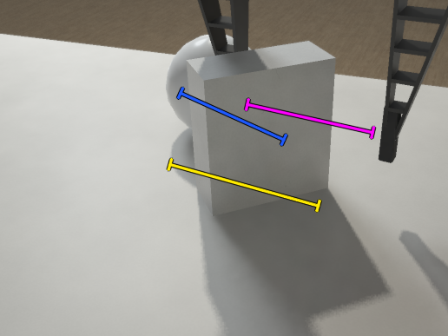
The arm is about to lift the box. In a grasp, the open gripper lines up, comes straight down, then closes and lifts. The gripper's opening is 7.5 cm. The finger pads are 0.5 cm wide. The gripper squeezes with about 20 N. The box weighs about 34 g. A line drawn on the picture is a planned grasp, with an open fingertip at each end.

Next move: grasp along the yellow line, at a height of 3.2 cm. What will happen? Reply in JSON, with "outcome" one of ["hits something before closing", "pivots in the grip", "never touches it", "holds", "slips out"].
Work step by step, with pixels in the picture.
Open fingertips: (170, 164) and (318, 205)
Way in: clear.
Between the pads: nothing. They close 0.7 cm to the side of it.
Answer: {"outcome": "never touches it"}
